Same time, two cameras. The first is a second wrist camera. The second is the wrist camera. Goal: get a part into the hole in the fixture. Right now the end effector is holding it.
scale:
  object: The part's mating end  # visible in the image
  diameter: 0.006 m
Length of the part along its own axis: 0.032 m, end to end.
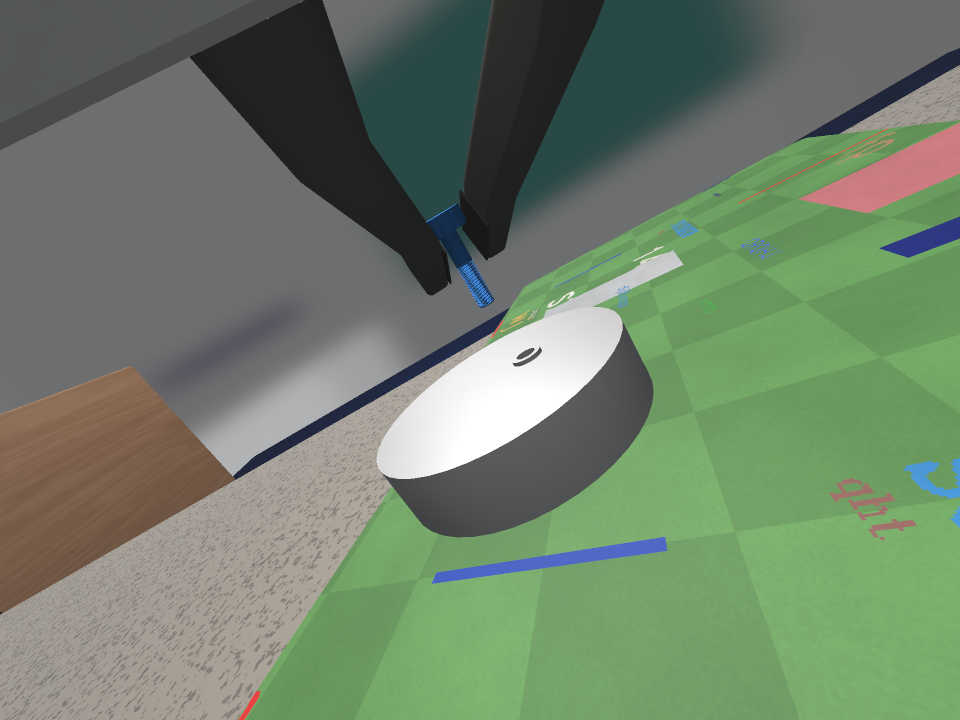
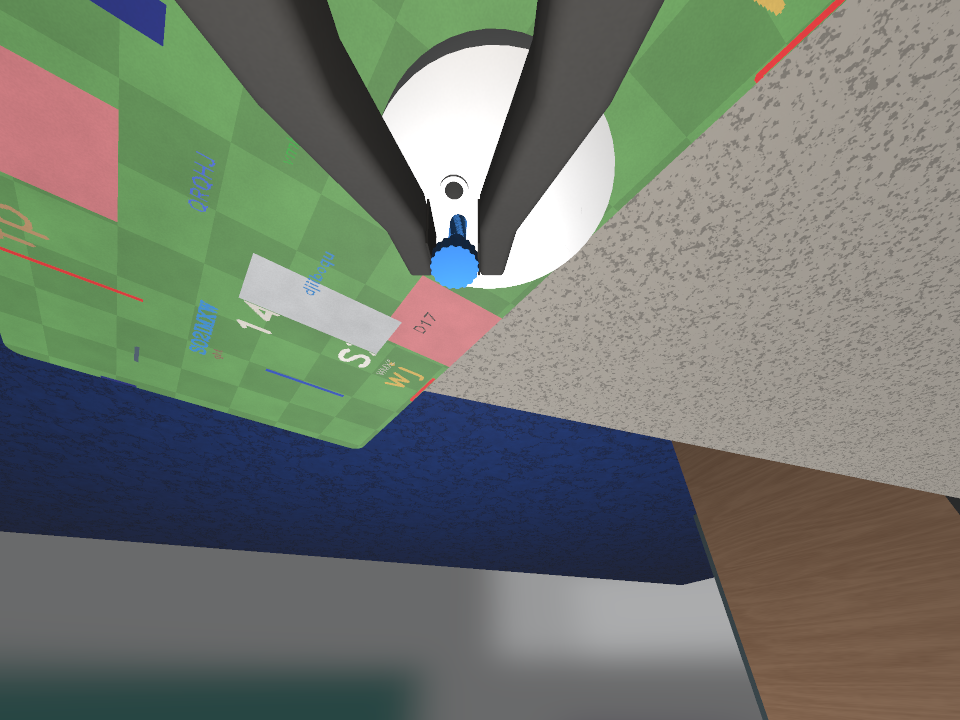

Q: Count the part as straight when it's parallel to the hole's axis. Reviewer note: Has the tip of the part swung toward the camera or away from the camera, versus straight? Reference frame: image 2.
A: The tip has swung 7° away from the camera.
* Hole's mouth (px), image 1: (525, 353)
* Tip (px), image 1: (486, 303)
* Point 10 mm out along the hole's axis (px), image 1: (511, 329)
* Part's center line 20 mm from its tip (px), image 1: (456, 249)
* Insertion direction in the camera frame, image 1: [0.52, 0.82, 0.25]
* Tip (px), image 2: (458, 222)
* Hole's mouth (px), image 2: (454, 190)
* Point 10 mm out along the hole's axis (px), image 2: (452, 204)
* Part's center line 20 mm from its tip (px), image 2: (456, 249)
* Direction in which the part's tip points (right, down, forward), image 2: [0.00, -0.69, 0.73]
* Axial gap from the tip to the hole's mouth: 22 mm
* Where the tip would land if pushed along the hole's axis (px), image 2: (460, 191)
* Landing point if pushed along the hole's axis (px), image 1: (519, 357)
